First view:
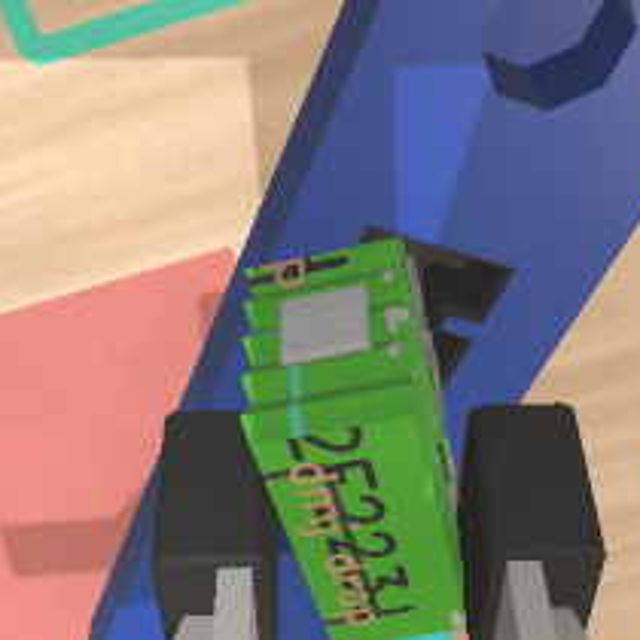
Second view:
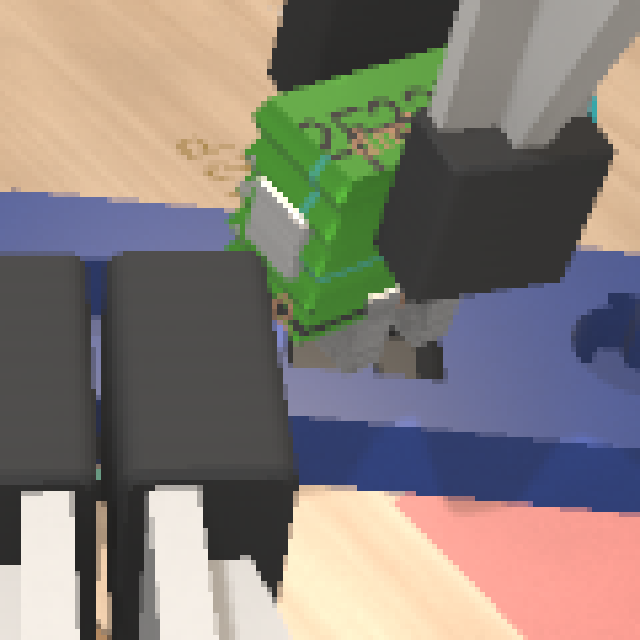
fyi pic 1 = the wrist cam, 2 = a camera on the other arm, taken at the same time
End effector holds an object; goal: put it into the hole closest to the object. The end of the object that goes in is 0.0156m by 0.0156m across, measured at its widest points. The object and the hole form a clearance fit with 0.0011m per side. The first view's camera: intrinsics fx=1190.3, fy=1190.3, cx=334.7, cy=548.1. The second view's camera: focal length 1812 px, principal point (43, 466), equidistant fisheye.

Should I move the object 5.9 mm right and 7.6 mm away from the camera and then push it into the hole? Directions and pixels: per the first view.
No. Tilt the object's back end 6 degrees right, pivoting on its tip. Turn it 36 degrees clockwise, as seen from its back end. Then make that move, and slide it straight in.
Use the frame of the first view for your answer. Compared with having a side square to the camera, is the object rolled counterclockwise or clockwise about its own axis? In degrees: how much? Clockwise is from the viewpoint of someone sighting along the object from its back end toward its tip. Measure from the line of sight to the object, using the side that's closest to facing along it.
counterclockwise, 10 degrees
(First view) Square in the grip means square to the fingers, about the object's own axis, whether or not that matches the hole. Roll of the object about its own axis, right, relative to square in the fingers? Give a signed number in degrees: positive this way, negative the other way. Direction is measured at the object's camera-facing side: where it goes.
-13
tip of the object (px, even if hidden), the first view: (357, 322)
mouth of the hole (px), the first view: (407, 313)
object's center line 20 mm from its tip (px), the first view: (364, 451)
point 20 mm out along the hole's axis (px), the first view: (439, 425)
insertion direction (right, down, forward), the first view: [-0.13, -0.74, 0.65]
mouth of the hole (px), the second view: (362, 321)
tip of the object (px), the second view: (356, 314)
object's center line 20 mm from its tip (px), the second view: (397, 188)
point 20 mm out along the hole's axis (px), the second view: (389, 193)
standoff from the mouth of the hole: 8.6 mm
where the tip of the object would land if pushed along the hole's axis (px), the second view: (345, 368)
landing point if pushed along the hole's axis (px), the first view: (346, 276)
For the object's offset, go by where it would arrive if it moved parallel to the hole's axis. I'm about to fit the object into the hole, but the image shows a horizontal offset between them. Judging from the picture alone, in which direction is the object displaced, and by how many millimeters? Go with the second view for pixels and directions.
Left, 1.0 mm.
